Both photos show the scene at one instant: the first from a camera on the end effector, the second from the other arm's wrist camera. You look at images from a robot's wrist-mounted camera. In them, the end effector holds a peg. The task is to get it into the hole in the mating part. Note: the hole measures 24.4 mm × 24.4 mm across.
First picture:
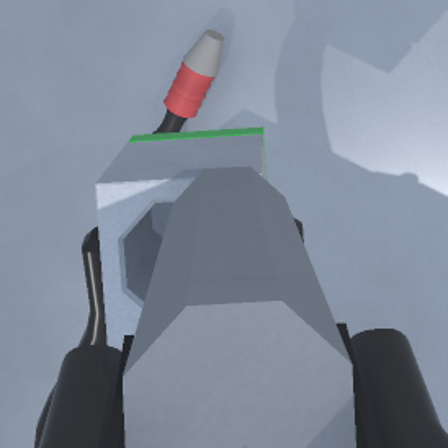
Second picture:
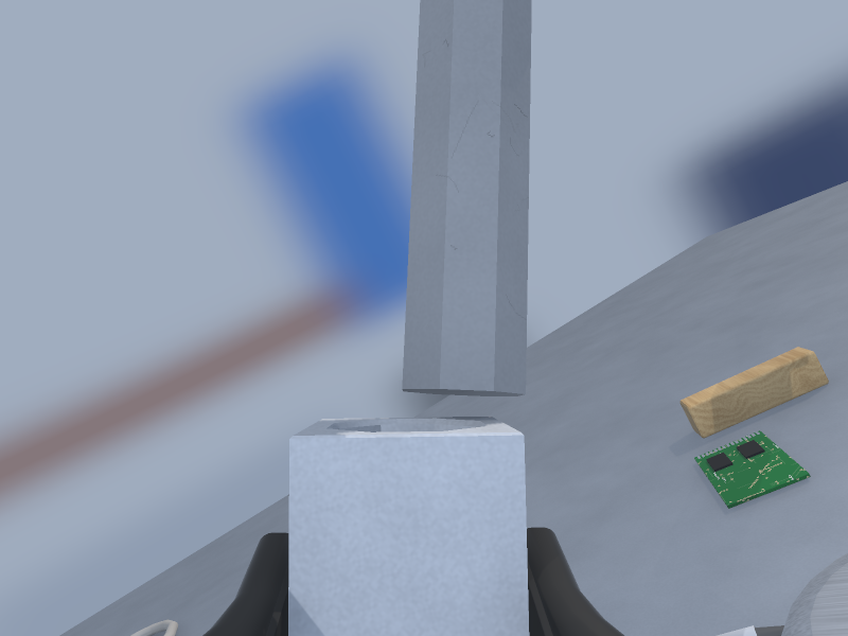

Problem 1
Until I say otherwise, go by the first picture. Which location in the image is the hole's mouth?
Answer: [183, 261]
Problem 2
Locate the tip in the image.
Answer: [230, 223]
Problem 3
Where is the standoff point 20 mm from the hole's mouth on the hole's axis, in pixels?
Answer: [174, 294]
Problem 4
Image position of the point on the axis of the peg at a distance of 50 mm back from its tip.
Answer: [233, 286]
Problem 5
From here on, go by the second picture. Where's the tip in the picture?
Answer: [462, 392]
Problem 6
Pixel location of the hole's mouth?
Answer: [407, 424]
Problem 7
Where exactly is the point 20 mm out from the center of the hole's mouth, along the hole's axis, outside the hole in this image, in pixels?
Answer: [406, 308]
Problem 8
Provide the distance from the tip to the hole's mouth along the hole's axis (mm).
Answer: 5.0 mm
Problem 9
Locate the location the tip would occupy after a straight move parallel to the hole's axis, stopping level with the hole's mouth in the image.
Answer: [462, 419]
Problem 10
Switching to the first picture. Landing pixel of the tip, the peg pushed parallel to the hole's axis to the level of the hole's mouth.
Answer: [231, 216]
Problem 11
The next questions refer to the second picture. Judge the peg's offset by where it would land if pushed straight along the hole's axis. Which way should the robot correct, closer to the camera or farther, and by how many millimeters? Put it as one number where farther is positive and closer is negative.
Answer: -9.0 mm
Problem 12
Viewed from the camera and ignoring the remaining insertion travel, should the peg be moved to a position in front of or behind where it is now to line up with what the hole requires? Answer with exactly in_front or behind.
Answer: in_front
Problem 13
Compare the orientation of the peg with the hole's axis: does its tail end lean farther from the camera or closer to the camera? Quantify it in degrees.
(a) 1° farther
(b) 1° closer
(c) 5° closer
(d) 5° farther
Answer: d
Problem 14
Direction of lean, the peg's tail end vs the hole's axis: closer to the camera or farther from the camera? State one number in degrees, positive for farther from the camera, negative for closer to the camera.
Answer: 5
